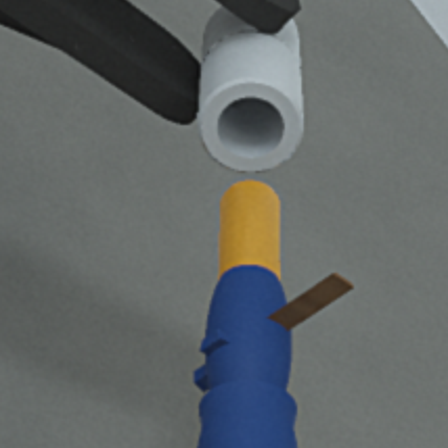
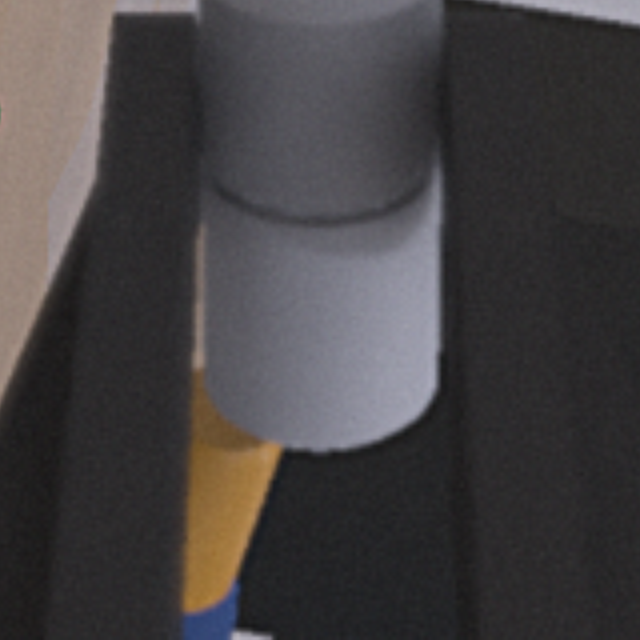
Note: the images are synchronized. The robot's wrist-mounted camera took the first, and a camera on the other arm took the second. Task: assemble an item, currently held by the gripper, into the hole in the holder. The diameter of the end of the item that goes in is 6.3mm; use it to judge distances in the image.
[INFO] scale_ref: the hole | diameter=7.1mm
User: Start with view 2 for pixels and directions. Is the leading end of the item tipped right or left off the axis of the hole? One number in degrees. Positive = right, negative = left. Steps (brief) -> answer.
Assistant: Leading end at (228, 407)
10 mm back along its center line: (184, 534)
If it were straight, that would be at (230, 569)
The difference has a component of 46.1 px left
At about 19.6 px/mm, that's 46.1 / 19.6 = 2.4 mm
Its back end leans asin(2.4 / 10) = 14° that way, so its leading end points right
Answer: 14
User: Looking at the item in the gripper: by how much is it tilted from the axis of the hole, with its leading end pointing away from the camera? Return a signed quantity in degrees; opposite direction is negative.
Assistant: -12
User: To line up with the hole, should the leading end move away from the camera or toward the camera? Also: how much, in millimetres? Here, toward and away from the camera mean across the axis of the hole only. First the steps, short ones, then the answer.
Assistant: View 2: leading end at (228, 407), hole at (319, 380)
View 1: leading end at (249, 198), hole at (250, 127)
Let g be the gap along the axis, d the offset away from view 2's camera, and s the offset to the right in view 2
s ≈ -4.5 mm
In view 2 it looks 1.3 mm out along the axis: 0.8 g - 0.6 d - 0.01 s = 1.3
In view 1 it looks 7.4 mm out along the axis: 0.43 g + 0.61 d - 0.67 s = 7.4
Solving: g = 4.6 mm, d = 4.0 mm
Answer: 4.0 mm toward
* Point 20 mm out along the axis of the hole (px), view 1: (250, 217)
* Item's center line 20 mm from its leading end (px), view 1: (248, 345)
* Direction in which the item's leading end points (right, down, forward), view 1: [0.02, -0.76, 0.65]
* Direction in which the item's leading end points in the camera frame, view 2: [0.24, -0.80, -0.55]
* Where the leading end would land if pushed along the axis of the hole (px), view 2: (227, 330)
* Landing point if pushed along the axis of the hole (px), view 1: (250, 178)
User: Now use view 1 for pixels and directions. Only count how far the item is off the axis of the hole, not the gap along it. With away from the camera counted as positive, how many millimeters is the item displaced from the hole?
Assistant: 6.0 mm
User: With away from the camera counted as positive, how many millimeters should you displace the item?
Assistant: -6.0 mm
